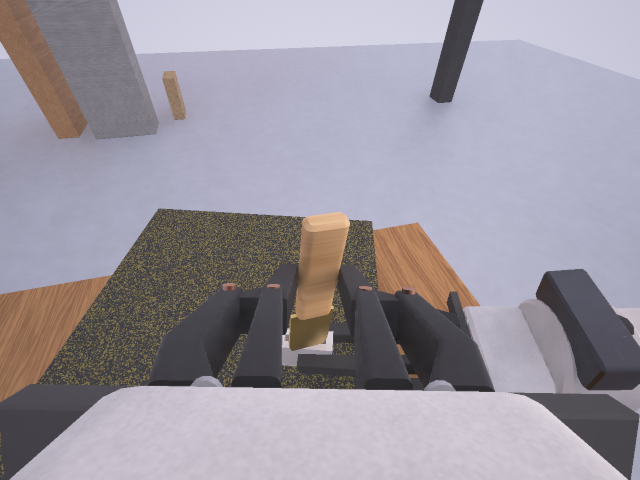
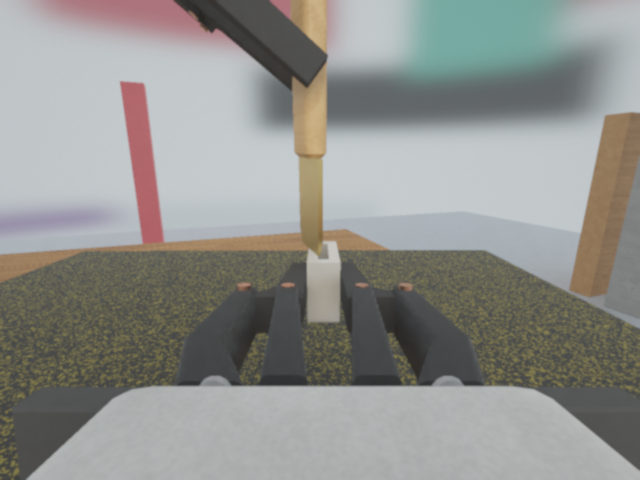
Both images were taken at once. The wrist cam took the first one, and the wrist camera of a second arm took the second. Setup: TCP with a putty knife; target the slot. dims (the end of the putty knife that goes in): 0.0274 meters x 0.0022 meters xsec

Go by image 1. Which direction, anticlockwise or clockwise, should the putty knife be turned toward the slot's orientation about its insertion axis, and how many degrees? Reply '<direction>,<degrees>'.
clockwise,22
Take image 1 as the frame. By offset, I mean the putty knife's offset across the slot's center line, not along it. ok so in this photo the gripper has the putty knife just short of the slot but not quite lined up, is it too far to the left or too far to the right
too far to the right
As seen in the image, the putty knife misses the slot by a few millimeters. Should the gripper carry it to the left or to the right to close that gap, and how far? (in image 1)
To the left, 1.3 mm
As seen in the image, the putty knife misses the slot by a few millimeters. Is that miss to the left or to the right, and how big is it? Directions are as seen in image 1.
To the right, 1.3 mm
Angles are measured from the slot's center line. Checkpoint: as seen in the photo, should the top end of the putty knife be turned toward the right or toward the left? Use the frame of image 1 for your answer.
left
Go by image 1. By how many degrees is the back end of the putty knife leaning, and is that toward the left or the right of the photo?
4°, toward the right.
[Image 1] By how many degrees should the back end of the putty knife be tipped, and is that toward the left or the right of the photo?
4°, toward the left.
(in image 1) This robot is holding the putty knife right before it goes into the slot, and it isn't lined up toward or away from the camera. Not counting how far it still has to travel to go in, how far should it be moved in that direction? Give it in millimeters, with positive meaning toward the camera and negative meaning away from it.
-6.6 mm
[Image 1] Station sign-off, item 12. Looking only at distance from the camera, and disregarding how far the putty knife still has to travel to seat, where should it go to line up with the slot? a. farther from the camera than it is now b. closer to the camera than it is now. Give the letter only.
a
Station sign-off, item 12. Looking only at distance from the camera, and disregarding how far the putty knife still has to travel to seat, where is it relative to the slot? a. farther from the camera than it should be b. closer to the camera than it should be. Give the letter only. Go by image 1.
b
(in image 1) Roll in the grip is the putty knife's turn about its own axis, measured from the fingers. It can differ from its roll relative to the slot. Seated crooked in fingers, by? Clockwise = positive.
-18°
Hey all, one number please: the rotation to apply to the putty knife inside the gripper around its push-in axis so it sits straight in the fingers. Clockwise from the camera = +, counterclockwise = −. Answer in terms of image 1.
18°
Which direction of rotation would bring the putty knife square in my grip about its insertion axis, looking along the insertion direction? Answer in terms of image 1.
Clockwise
